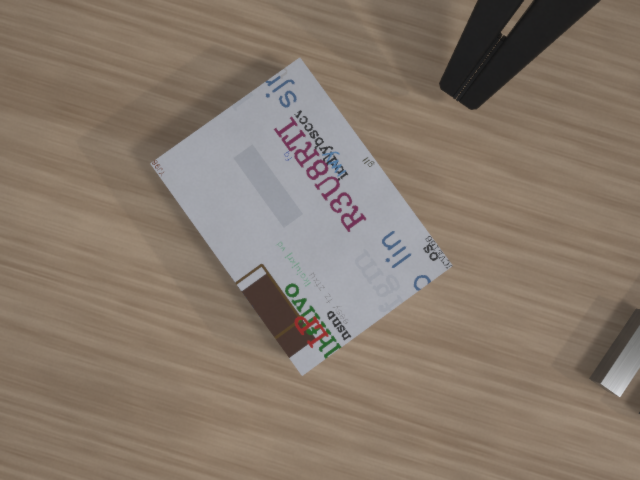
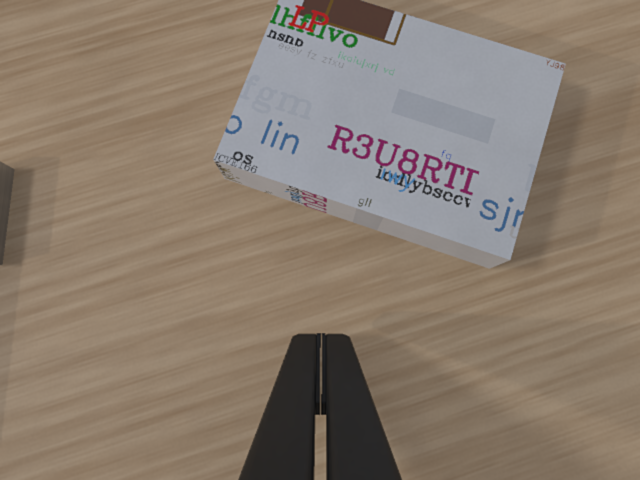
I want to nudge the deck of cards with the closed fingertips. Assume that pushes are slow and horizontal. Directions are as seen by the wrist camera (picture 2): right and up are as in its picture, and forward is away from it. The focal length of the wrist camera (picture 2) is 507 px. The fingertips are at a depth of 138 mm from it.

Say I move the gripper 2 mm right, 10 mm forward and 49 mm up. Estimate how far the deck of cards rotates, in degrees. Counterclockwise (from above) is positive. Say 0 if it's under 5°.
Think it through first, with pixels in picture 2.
The push goes from (321, 338) to (329, 163).
In picture 2, it goes mostly up.
The center of mass is at (388, 123). Projected to the push's height, it's at (390, 118).
The push's line passes left of the center of mass.
Pushing up, left of the center of mass, turns it clockwise.
Answer: -9

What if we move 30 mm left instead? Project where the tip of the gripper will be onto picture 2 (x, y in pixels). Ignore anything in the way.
(212, 338)
